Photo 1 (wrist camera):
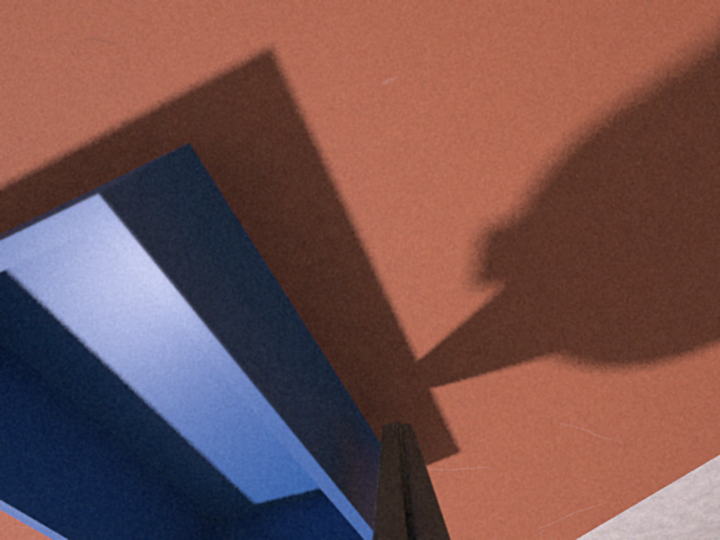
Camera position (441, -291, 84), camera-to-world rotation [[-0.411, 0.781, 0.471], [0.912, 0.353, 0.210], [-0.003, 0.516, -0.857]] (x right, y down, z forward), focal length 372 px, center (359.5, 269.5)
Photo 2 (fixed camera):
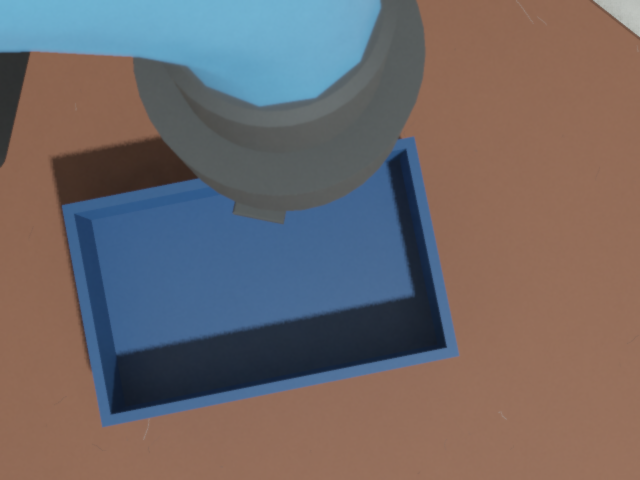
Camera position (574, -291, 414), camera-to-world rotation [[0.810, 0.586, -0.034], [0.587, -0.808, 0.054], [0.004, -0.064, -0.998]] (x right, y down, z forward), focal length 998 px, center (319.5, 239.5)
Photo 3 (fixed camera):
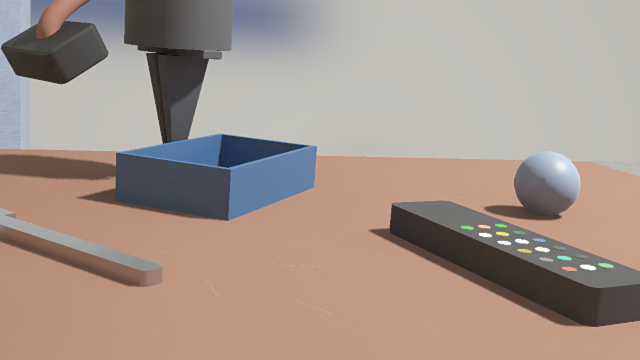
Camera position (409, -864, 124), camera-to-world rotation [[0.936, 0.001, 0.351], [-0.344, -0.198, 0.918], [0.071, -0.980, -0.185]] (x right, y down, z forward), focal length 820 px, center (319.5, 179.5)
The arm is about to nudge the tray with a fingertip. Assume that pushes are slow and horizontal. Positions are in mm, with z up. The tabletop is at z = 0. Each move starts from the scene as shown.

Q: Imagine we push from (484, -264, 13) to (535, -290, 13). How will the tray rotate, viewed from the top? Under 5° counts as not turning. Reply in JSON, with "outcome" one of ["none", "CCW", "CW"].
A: {"outcome": "none"}

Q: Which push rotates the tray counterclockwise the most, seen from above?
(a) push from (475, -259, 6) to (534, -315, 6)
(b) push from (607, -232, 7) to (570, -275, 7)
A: (a)

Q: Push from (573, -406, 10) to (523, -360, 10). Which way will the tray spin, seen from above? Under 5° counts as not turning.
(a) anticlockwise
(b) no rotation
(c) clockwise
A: c
